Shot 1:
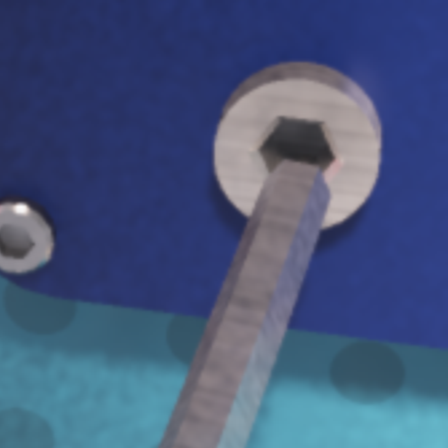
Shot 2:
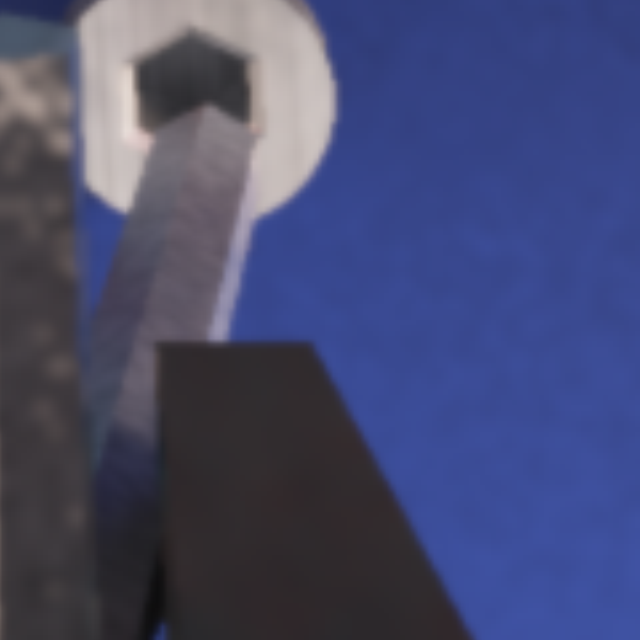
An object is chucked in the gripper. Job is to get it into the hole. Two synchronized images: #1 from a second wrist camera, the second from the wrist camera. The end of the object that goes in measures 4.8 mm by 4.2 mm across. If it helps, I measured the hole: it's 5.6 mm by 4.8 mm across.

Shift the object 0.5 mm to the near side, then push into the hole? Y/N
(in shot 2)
No. Tilt the object's rear end 7 deg right and 8 deg to the far side, pivoting on its leading end. Then make that move, and slide it straight in.
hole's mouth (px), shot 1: [296, 157]
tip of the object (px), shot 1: [298, 185]
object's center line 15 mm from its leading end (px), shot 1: [250, 316]
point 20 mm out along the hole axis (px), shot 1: [272, 299]
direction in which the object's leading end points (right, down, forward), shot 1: [0.26, -0.67, 0.70]
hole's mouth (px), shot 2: [193, 100]
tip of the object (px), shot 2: [208, 158]
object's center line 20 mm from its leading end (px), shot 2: [162, 321]
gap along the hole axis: 4.9 mm
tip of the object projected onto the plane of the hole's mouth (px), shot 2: [201, 111]
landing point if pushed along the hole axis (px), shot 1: [303, 154]
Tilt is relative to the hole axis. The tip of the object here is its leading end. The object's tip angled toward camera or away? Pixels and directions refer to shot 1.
toward
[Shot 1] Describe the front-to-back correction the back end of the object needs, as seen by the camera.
Leaning toward the camera
